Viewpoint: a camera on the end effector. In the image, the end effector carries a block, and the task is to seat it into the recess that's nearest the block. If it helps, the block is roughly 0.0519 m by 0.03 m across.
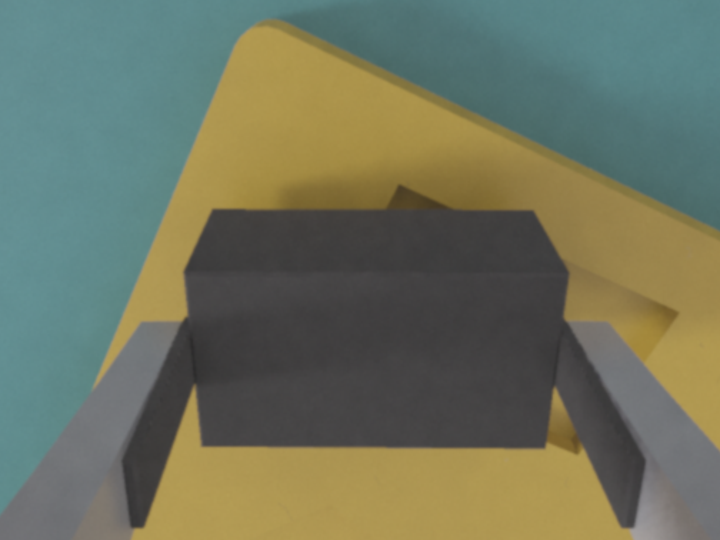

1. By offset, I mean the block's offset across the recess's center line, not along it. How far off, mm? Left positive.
19.5 mm
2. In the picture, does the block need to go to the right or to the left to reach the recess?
It needs to go to the right.
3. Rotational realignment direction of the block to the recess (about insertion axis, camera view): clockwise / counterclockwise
clockwise
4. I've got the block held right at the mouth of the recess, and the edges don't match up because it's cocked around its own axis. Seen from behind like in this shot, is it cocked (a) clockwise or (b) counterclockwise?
b
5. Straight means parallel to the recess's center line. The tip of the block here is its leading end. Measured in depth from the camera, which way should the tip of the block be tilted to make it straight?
Away from the camera
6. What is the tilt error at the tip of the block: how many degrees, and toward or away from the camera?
3° toward the camera
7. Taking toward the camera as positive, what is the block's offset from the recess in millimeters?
15.7 mm
